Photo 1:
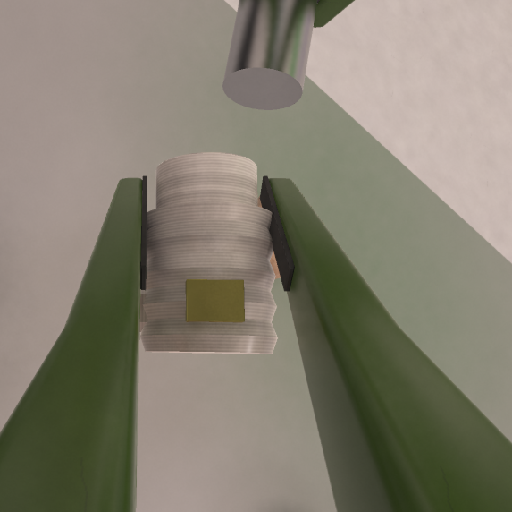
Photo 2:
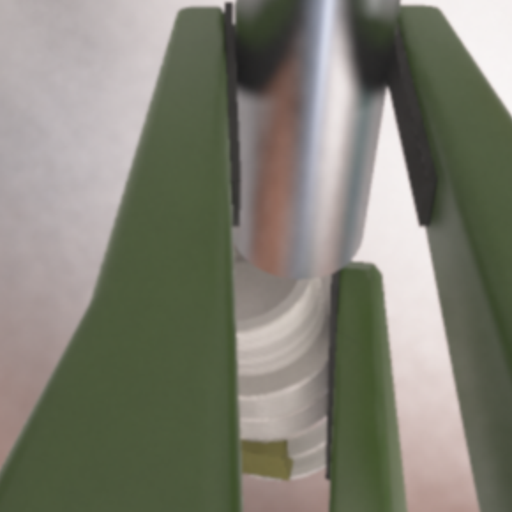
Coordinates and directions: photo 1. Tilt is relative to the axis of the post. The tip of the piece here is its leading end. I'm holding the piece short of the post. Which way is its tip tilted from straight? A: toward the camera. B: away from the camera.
A
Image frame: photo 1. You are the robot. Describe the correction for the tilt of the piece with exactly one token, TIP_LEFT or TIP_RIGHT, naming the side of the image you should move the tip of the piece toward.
TIP_RIGHT
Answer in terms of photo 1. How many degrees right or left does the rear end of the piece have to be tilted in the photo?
11° left.
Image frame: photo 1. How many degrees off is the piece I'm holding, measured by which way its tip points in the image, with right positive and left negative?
-11°
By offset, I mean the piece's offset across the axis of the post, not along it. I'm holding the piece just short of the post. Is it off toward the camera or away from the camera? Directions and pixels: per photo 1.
It's off away from the camera.
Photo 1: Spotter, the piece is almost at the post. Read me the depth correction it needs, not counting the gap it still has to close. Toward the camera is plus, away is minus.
+4.1 mm
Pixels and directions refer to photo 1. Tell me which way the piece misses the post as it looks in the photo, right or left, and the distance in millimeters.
Left, 7.9 millimeters
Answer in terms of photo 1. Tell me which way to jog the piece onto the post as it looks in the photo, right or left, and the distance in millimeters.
Right, 7.9 millimeters
